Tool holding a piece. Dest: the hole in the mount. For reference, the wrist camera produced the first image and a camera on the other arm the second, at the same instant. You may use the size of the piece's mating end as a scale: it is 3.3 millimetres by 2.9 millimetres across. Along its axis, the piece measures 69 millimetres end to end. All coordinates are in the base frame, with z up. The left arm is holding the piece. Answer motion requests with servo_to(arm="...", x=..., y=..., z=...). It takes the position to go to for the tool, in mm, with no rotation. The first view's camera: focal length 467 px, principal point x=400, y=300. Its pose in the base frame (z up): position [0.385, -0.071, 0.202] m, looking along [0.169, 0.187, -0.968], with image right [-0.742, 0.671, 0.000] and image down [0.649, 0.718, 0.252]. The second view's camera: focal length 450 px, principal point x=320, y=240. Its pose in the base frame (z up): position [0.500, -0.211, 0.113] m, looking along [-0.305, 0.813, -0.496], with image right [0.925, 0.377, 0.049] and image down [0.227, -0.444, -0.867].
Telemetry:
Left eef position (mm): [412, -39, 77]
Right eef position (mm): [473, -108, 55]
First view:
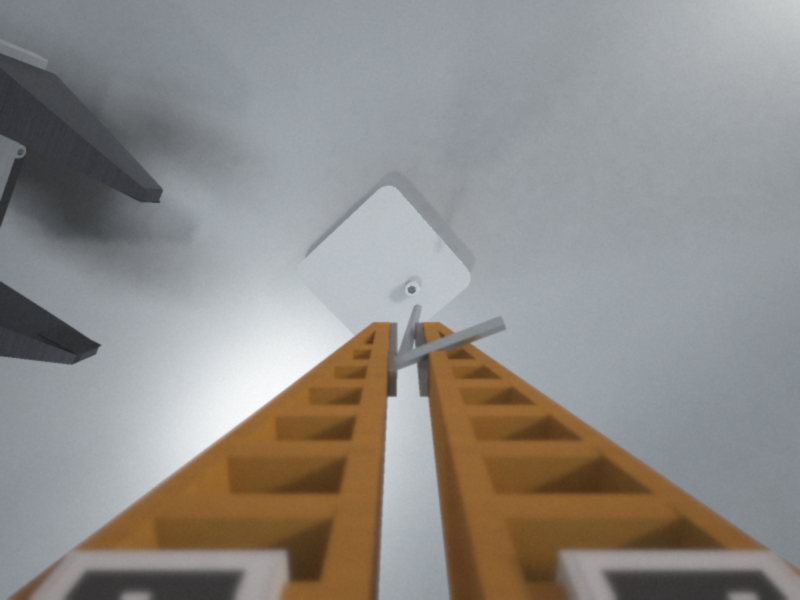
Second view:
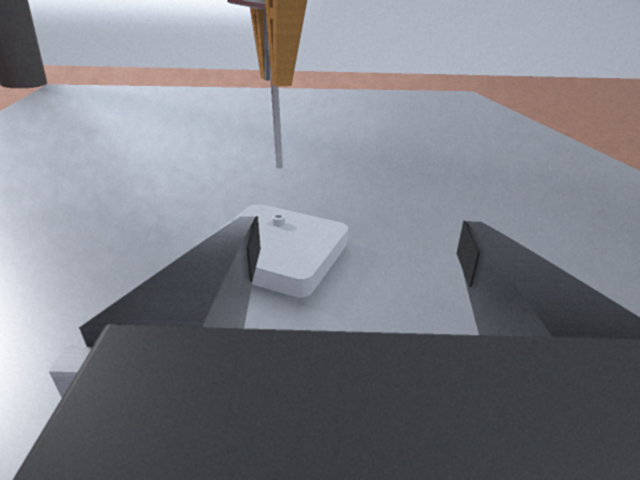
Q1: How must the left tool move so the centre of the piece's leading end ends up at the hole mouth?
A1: servo_to(arm="left", x=412, y=-41, z=52)
